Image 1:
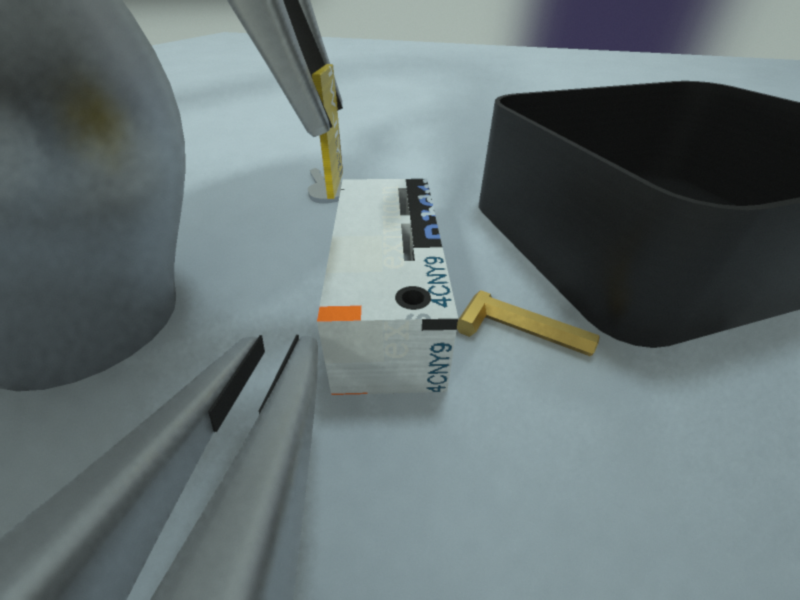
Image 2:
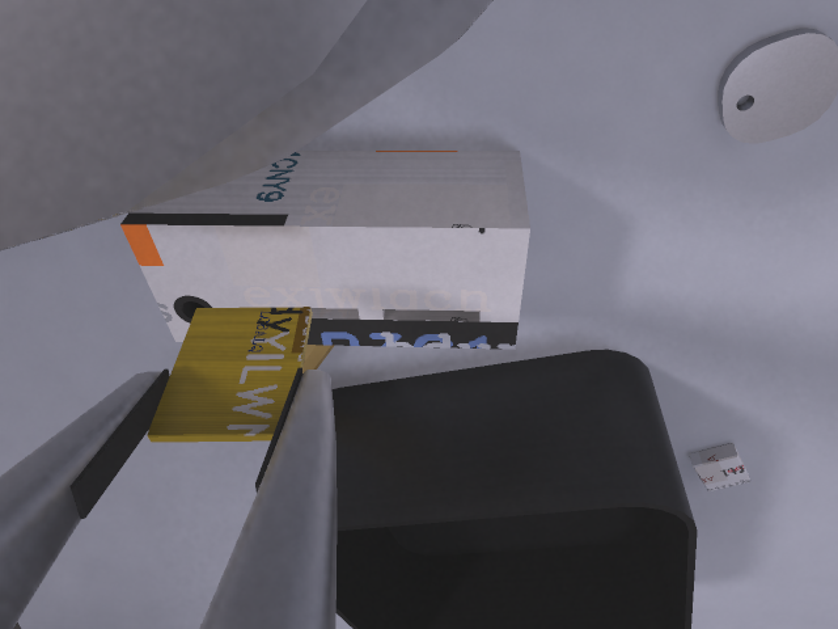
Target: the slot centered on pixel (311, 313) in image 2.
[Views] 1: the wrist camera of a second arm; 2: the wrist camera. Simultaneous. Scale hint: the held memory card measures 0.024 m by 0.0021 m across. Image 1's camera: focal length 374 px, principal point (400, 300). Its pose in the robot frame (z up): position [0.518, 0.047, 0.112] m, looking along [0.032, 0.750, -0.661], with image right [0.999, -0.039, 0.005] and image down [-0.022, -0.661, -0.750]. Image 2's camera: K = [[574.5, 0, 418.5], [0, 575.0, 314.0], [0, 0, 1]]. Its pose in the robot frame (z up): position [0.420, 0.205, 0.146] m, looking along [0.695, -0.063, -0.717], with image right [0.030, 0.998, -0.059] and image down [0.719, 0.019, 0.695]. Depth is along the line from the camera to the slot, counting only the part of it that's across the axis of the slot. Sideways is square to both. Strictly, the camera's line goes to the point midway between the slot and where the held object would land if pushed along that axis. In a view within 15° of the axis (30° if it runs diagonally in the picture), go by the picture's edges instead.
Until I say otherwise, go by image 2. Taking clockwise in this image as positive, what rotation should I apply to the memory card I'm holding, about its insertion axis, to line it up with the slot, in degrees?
-2°
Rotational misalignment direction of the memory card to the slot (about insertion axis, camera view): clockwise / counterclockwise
clockwise
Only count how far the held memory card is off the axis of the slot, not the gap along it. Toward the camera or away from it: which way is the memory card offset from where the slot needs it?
Toward
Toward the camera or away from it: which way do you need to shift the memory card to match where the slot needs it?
Away
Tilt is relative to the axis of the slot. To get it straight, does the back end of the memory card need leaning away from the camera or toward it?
Away from the camera
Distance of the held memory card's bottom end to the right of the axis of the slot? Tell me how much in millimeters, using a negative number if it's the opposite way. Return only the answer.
-12.6
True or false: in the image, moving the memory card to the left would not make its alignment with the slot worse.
False
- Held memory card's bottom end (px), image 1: (335, 184)
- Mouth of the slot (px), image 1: (407, 240)
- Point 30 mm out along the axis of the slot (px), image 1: (409, 161)
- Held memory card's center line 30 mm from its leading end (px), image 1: (324, 77)
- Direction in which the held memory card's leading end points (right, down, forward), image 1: [0.00, 0.80, 0.61]
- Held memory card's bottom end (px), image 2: (254, 310)
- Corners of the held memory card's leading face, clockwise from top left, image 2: (196, 307), (311, 306), (312, 313), (199, 314)
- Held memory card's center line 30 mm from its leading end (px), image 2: (221, 429)
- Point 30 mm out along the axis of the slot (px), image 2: (286, 402)
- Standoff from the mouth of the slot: 23.9 mm
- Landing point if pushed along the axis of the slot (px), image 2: (281, 242)
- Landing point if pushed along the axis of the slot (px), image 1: (343, 247)
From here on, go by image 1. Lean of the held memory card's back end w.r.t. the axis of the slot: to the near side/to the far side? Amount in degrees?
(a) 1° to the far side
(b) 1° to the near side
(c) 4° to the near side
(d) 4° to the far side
d
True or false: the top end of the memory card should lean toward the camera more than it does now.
True
